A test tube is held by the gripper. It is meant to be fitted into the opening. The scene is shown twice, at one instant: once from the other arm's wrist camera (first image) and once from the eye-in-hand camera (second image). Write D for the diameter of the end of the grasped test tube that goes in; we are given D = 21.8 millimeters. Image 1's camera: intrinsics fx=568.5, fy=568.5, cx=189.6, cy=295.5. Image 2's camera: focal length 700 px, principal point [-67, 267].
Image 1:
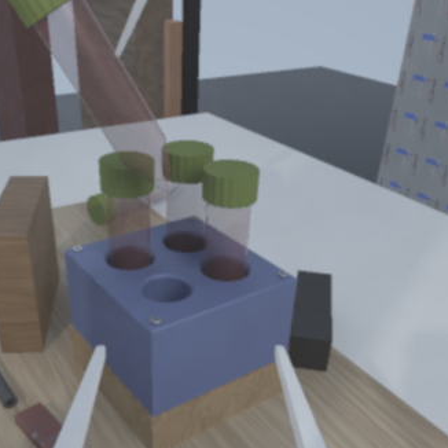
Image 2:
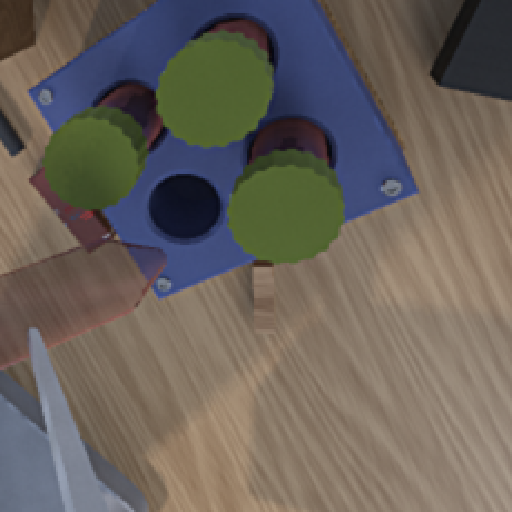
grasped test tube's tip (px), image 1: [167, 187]
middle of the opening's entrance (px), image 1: [166, 287]
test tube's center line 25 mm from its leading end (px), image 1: [137, 139]
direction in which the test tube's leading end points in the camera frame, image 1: [0.49, 0.74, 0.47]
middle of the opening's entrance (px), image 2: [183, 208]
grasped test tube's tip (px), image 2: [159, 257]
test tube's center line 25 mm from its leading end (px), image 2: [97, 282]
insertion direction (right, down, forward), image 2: [0.43, -0.40, 0.81]
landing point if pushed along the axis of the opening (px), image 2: [184, 199]
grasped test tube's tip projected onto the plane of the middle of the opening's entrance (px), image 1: [167, 284]
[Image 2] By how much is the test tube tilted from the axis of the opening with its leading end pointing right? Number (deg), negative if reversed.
29.6
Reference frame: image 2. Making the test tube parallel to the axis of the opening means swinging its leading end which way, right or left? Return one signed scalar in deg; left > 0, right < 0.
29.6
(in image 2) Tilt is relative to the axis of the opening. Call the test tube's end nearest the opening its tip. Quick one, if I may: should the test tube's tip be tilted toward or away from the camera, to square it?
Away
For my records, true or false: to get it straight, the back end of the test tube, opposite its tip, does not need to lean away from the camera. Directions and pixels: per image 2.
True
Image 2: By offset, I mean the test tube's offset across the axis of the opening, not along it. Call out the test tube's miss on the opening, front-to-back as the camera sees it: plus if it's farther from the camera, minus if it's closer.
-3 mm
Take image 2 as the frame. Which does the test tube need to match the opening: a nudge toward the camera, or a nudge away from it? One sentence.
It needs a nudge away from the camera.
